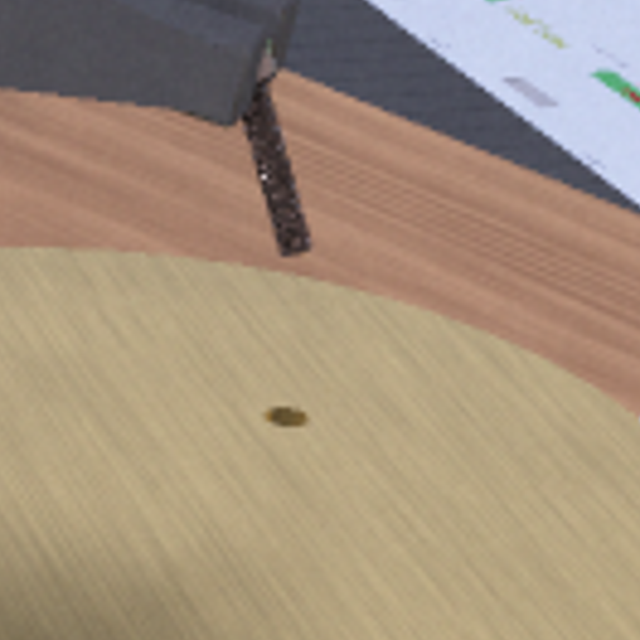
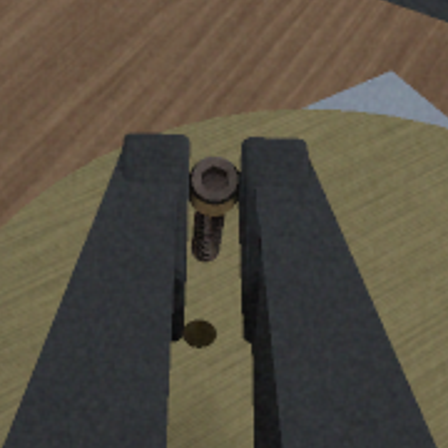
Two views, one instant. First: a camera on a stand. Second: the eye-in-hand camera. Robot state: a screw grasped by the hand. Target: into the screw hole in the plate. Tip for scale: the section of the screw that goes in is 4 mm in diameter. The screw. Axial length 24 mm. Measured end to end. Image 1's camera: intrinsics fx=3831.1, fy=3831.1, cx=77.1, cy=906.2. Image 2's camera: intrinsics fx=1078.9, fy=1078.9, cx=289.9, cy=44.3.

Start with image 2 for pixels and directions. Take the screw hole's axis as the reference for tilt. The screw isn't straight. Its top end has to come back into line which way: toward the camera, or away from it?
away

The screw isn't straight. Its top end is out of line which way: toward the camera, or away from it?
toward
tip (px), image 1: (296, 251)
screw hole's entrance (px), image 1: (286, 417)
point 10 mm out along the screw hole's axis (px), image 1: (295, 334)
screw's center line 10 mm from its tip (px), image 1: (272, 165)
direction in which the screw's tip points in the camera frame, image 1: [0.29, 0.86, 0.41]
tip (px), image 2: (205, 249)
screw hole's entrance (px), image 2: (199, 333)
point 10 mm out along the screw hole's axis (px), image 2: (202, 289)
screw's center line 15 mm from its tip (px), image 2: (211, 207)
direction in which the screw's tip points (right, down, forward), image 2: [-0.11, 0.51, 0.85]
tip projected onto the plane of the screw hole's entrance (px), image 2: (198, 339)
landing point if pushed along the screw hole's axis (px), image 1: (278, 415)
